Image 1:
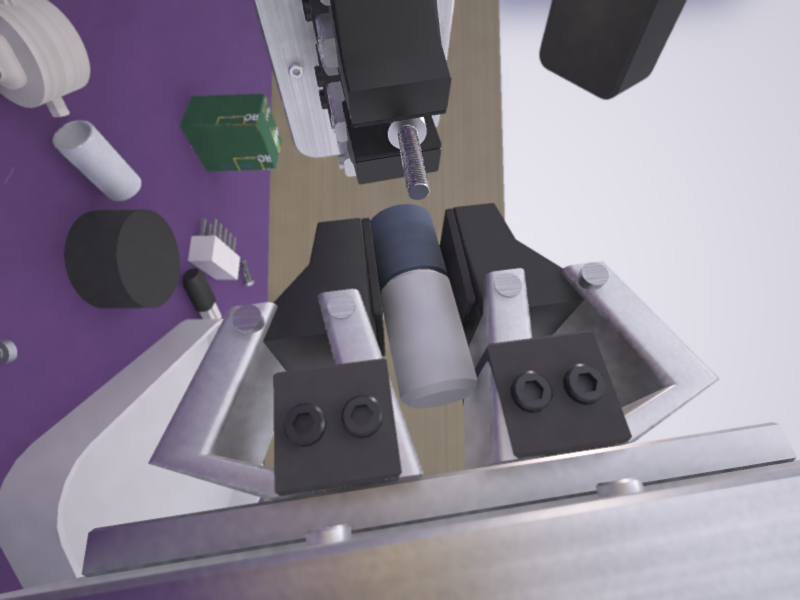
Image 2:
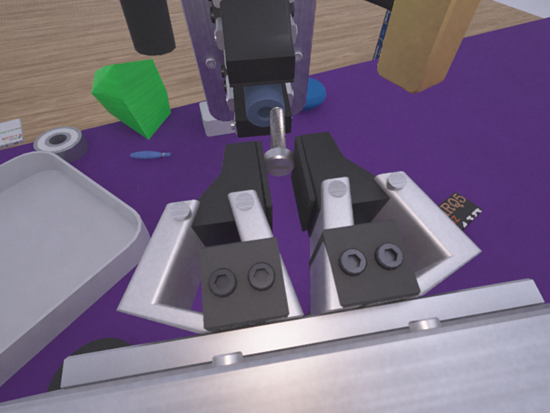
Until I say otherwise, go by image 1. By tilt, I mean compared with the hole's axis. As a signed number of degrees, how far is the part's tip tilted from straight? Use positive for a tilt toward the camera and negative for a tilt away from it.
+6°
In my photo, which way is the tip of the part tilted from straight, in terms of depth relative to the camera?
Toward the camera
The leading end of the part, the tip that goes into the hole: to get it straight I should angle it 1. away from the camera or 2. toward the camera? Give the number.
1
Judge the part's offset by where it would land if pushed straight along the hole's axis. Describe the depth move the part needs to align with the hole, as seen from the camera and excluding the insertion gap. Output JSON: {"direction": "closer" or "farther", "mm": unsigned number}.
{"direction": "farther", "mm": 2.4}
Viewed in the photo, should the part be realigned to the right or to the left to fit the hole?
Left
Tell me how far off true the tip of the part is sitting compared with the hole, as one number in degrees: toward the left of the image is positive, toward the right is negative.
4°
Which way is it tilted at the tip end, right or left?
left
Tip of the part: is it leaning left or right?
Left.
